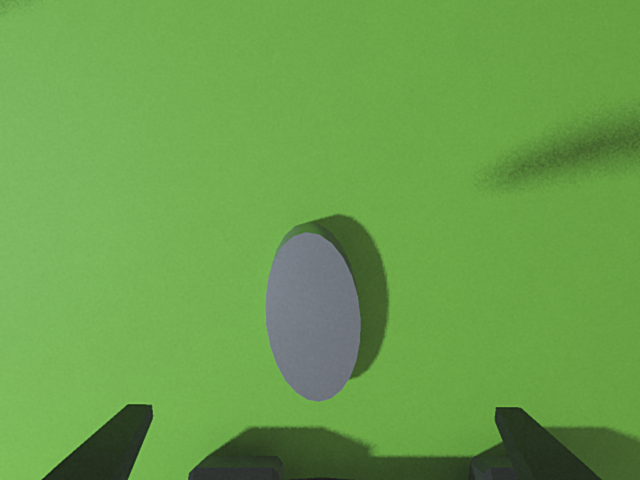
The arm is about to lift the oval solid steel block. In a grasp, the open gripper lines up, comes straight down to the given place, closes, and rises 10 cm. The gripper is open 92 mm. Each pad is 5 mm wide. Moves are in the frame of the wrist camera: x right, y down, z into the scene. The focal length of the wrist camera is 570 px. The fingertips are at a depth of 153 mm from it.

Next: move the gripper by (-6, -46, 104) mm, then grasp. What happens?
It slips out of the fingers as they lift.

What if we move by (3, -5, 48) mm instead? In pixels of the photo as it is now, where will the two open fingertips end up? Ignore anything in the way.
(202, 354) and (462, 356)

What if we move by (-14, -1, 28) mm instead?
(133, 380) and (423, 382)

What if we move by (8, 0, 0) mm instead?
(183, 410) and (525, 412)

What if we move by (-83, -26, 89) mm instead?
(18, 287) and (234, 288)
